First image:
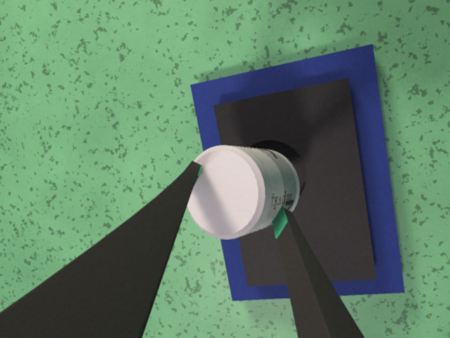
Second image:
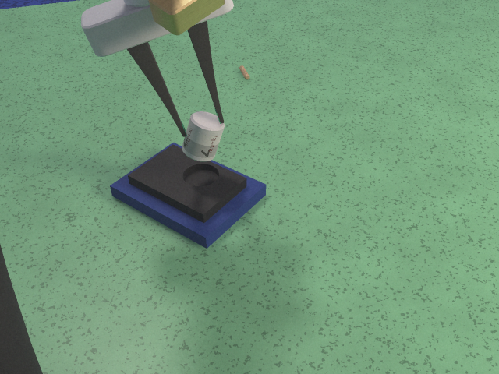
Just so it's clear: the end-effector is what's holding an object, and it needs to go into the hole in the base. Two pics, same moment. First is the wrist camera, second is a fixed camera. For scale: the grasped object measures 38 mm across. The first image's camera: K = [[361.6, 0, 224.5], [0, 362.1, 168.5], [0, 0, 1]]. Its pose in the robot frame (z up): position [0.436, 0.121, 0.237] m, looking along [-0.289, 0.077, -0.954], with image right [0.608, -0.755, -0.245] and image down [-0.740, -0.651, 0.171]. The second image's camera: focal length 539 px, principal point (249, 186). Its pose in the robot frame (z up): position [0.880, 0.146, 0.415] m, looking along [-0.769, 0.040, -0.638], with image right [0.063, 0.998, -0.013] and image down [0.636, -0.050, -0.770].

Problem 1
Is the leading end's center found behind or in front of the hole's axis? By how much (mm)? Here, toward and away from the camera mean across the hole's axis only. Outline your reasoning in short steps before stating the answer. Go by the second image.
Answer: The second image: leading end at (198, 152), hole at (200, 174)
The first image: leading end at (264, 187), hole at (270, 175)
Let g be the gap along the axis, d the offset away from the second image's camera, and s the offset to the right in the second image
s ≈ -0.9 mm
In the second image it looks 24.7 mm out along the axis: 0.79 g + 0.62 d = 24.7
In the first image it looks 6.3 mm out along the axis: 0.23 g + 0.97 d - 0.06 s = 6.3
Solving: g = 32.2 mm, d = -1.2 mm
Answer: in front, 1.2 mm
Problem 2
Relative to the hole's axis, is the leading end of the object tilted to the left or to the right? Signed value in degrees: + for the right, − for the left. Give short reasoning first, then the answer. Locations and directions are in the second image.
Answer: Leading end at (198, 152)
30 mm back along its center line: (204, 130)
If it were straight, that would be at (196, 130)
The difference has a component of 8.8 px to the right
At about 0.93 px/mm, that's 8.8 / 0.93 = 9.5 mm
Its rear end leans asin(9.5 / 30) = 18° that way, so its leading end points to the left
Answer: -18
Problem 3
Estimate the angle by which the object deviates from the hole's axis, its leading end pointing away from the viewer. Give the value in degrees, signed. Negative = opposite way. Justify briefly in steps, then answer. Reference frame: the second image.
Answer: Leading end at (198, 152)
30 mm back along its center line: (204, 130)
If it were straight, that would be at (196, 130)
The difference has a component of 0.7 px away from the viewer
At about 0.51 px/mm, that's 0.7 / 0.51 = 1.4 mm
Its rear end leans asin(1.4 / 30) = 3° that way, so its leading end points toward the viewer
Answer: -3
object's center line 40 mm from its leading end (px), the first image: (223, 192)
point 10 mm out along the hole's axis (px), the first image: (267, 179)
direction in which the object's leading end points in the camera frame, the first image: [0.51, -0.01, 0.86]
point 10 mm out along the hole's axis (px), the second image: (200, 167)
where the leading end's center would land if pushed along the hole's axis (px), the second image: (200, 175)
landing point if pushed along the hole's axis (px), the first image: (272, 175)
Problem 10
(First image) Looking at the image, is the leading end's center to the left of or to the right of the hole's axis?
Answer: right
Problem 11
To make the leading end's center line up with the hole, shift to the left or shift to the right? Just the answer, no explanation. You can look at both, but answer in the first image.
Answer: left
